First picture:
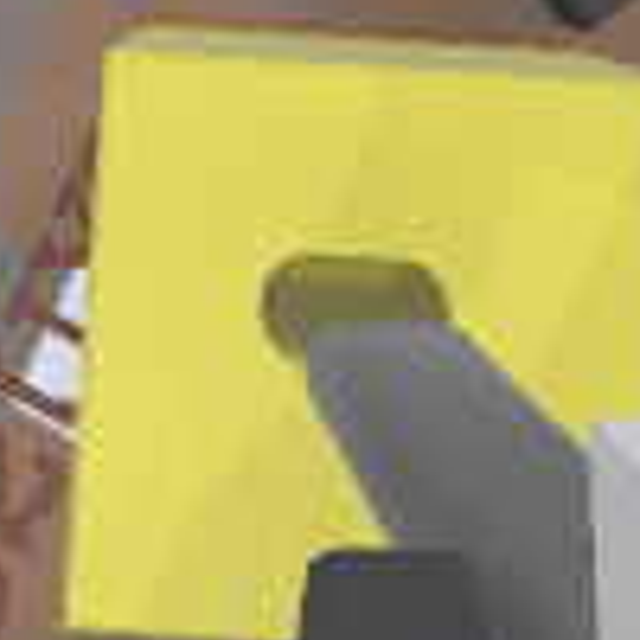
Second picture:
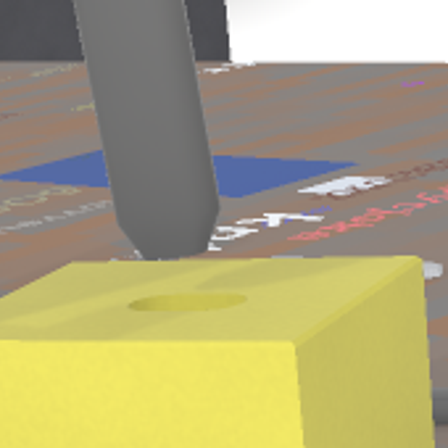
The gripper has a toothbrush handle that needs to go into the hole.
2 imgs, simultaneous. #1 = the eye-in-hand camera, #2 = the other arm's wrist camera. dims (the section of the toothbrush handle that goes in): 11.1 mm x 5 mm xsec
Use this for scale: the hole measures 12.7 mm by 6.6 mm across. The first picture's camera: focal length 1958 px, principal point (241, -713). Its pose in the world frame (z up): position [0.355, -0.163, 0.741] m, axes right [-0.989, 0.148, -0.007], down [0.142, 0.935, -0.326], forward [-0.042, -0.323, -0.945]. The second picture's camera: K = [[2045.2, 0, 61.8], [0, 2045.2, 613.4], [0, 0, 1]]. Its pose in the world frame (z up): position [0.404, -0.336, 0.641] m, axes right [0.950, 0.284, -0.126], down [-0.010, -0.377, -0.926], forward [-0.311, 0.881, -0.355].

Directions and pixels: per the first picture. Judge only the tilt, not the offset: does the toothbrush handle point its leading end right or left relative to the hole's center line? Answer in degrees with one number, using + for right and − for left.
-5
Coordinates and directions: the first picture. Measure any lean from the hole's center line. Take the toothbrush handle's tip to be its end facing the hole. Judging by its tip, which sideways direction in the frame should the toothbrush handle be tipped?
Right
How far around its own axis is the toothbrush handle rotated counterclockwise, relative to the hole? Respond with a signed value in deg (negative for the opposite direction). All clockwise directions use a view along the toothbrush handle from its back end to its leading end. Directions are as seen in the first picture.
+3
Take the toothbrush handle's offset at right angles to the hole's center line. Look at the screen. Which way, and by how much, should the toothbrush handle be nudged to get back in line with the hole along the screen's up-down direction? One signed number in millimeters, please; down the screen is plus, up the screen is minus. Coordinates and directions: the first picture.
-2 mm
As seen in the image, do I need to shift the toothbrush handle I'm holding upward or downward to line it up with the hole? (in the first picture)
upward
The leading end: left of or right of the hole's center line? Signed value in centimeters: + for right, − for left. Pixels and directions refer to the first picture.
+0.1
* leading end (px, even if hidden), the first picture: (381, 355)
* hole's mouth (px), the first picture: (354, 310)
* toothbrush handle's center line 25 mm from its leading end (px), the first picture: (452, 448)
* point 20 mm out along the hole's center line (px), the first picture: (371, 370)
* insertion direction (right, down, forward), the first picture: [0.01, 0.33, 0.95]
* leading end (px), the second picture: (176, 255)
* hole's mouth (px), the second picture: (187, 302)
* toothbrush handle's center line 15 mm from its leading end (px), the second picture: (147, 105)
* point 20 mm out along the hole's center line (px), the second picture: (165, 99)
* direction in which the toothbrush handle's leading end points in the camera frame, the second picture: [0.20, 0.93, 0.31]
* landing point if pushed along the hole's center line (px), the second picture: (180, 297)
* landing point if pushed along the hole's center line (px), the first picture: (377, 343)
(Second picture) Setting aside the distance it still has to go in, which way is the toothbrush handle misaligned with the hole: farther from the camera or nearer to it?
Farther
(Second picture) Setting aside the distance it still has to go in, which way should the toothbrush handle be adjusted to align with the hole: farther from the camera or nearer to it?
Nearer
